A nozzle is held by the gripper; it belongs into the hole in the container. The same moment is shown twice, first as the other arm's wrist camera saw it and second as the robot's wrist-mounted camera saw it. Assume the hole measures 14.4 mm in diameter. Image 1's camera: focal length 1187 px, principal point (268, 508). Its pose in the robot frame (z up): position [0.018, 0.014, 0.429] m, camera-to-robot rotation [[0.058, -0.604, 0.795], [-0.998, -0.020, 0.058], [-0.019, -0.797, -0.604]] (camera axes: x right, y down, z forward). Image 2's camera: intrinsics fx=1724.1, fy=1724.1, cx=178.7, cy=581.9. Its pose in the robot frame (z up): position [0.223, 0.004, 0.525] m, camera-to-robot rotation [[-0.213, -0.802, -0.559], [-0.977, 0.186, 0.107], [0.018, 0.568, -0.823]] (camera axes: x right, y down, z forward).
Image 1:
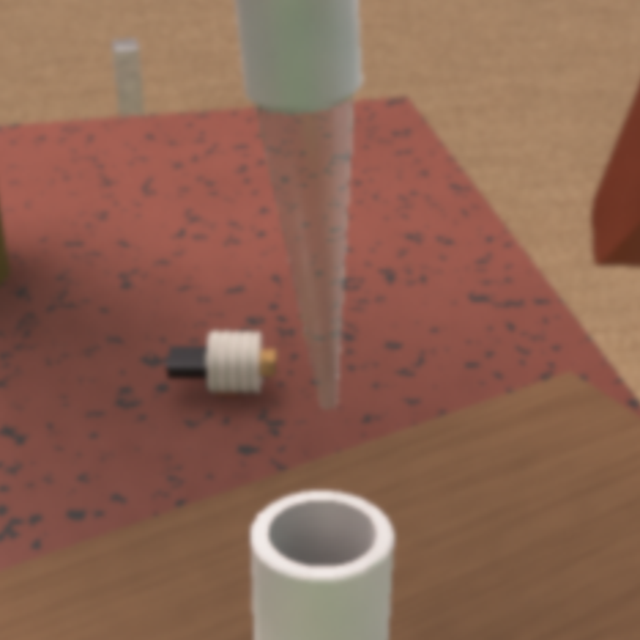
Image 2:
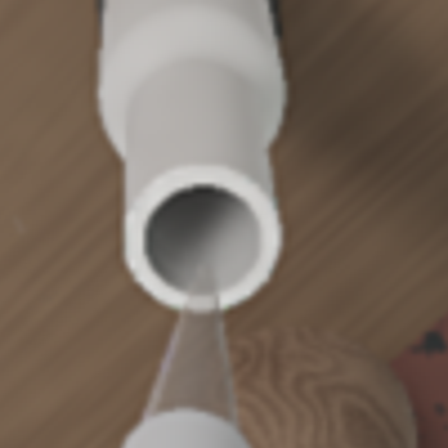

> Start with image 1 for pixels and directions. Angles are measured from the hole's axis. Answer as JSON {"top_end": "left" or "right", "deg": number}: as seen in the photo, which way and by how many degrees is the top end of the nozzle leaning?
{"top_end": "left", "deg": 4.5}
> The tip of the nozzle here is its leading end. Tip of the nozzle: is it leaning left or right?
Right.
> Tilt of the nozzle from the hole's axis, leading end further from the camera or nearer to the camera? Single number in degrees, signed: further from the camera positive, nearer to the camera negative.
+0.9
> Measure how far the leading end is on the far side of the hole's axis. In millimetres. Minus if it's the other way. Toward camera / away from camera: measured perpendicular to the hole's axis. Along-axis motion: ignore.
+3.6
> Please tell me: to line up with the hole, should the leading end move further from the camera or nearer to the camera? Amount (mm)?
3.6 mm nearer
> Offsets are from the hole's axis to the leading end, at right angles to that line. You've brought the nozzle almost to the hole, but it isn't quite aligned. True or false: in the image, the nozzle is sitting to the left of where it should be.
False
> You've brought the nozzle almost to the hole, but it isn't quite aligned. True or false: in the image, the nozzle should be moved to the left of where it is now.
True
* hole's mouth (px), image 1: (322, 532)
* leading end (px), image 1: (328, 404)
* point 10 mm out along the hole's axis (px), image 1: (322, 469)
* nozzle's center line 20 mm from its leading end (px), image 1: (316, 256)
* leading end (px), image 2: (205, 274)
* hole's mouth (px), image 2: (202, 241)
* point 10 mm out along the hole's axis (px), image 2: (205, 276)
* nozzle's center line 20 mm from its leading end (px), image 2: (196, 364)
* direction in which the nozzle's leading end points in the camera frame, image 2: [0.06, -0.59, 0.80]
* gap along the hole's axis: 17.4 mm
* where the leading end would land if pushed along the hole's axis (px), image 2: (200, 212)
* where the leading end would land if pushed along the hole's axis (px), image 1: (327, 515)
